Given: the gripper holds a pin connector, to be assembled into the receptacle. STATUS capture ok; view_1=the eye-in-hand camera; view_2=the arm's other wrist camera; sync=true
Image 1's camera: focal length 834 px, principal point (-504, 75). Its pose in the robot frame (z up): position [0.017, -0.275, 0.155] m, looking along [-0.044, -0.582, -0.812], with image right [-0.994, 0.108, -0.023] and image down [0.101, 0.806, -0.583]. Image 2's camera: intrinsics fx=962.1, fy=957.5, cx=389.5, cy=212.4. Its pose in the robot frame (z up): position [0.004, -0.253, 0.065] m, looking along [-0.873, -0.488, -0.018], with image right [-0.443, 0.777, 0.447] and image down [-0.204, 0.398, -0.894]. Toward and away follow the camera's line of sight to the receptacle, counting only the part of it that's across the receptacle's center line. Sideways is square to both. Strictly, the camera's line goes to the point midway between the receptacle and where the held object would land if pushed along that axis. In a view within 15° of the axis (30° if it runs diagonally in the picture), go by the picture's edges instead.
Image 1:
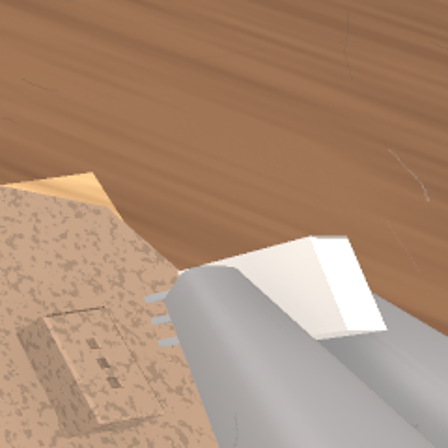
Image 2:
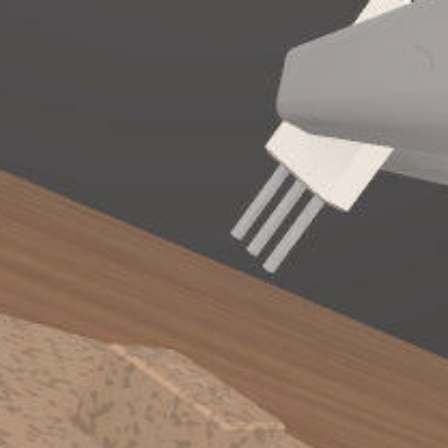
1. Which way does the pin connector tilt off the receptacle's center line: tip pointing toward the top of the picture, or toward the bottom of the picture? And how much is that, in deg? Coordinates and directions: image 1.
Up, 11°
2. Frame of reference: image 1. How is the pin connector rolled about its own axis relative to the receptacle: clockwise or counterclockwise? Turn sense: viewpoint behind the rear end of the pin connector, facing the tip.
Clockwise
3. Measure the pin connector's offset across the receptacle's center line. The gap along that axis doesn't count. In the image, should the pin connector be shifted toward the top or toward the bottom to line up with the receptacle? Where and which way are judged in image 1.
Toward the bottom
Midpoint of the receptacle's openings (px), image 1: (103, 361)
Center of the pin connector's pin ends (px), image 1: (154, 321)
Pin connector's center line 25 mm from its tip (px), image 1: (349, 281)
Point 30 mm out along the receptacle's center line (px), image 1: (271, 272)
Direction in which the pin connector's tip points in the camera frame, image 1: [0.00, 0.42, 0.91]
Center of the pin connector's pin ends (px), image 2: (251, 252)
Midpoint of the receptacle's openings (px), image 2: (199, 383)
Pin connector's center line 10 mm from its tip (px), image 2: (319, 159)
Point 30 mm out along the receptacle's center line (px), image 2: (356, 69)
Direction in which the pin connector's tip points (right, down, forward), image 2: [-0.59, 0.80, 0.11]
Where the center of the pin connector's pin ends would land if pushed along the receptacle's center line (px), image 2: (189, 376)
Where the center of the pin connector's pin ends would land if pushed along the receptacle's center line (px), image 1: (98, 352)
